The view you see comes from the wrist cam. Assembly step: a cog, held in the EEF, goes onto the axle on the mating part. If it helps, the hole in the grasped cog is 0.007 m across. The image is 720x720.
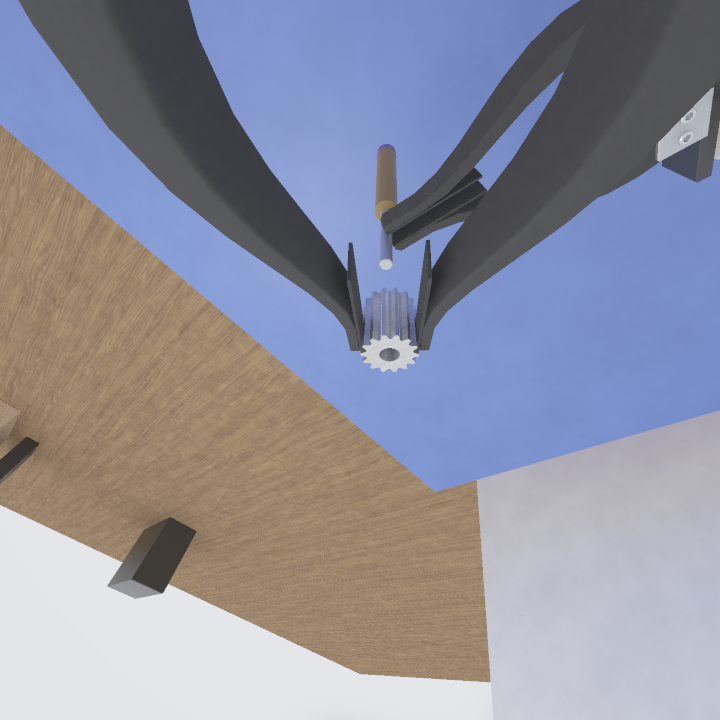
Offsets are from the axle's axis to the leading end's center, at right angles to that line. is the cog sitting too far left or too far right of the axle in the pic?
too far right
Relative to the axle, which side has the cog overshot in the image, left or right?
Right
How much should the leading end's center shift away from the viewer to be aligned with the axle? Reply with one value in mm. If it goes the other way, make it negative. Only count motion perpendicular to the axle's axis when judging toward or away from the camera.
-2
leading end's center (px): [389, 307]
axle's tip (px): [386, 265]
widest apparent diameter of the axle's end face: 11 px
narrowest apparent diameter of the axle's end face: 9 px
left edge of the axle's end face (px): [380, 265]
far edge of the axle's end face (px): [386, 269]
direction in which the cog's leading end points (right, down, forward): [0.05, -0.78, 0.62]
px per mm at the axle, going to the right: 2.4
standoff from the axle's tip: 24 mm
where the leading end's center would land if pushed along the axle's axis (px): [389, 268]
